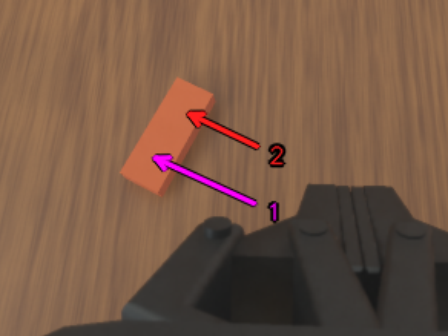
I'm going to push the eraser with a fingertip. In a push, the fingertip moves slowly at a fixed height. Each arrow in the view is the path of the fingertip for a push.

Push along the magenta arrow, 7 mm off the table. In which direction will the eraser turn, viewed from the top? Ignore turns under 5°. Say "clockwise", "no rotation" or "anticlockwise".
clockwise
